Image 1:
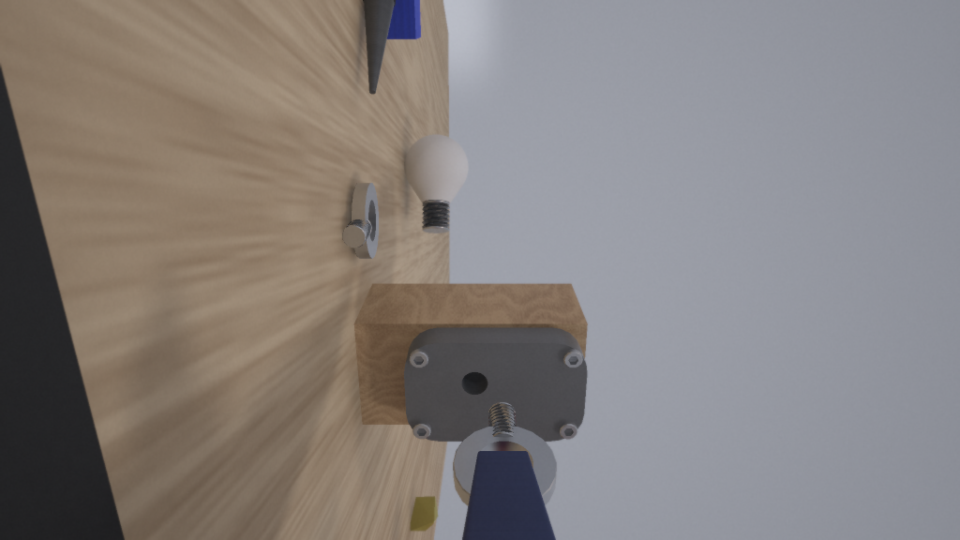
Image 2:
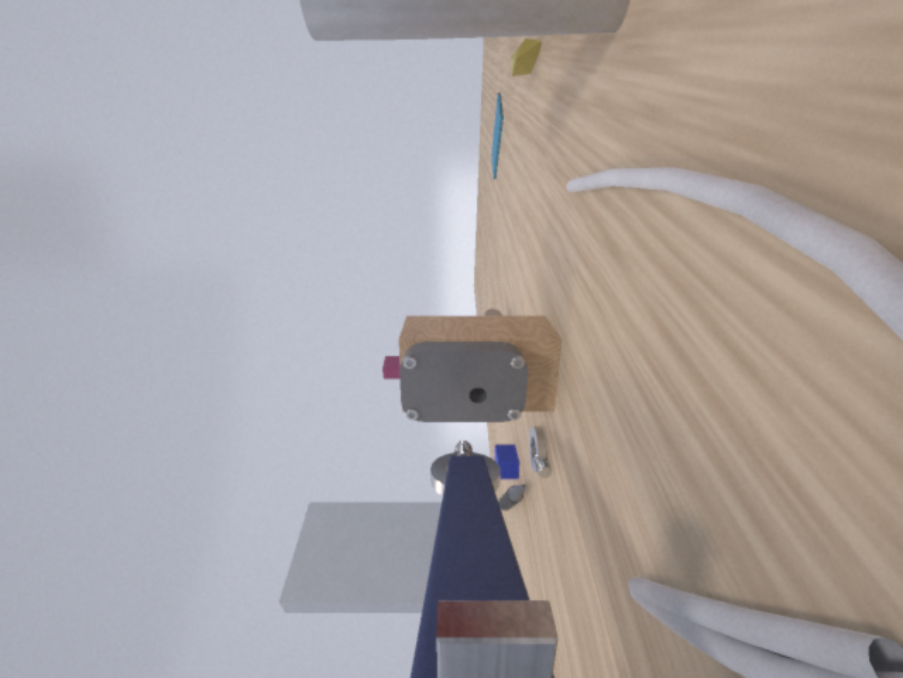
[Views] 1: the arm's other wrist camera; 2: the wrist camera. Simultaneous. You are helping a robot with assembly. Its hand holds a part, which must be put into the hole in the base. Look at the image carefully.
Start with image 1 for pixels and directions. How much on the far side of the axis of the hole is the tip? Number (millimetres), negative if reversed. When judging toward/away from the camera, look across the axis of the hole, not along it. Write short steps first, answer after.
Image 1: tip at (501, 411), hole at (474, 383)
Image 2: tip at (463, 448), hole at (477, 395)
Let g be the gap along the axis, d the offset away from image 1's camera, and s the offset to the right in image 1
s ≈ 8.4 mm
In image 1 it looks 8.0 mm out along the axis: 0.53 g + 0.85 d - 0.03 s = 8.0
In image 2 it looks 22.0 mm out along the axis: 0.5 g - 0.86 d - 0.1 s = 22.0
Solving: g = 30.1 mm, d = -9.1 mm
Answer: -9.1
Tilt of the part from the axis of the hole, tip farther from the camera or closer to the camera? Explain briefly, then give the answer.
If it were straight, the part would be seen about 34° from end-on
It's seen about 44° from end-on
Its tail end leans 44 - 34 = 10° farther from the camera, so its tip points closer to the camera
Answer: closer
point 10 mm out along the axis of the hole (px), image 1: (474, 399)
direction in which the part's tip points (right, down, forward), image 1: [0.00, -0.50, 0.86]
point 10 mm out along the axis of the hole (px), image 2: (479, 405)
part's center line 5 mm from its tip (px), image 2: (463, 453)
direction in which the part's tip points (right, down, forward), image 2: [0.00, -0.19, 0.98]
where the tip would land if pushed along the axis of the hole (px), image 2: (461, 411)
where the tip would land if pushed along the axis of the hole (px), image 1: (498, 360)
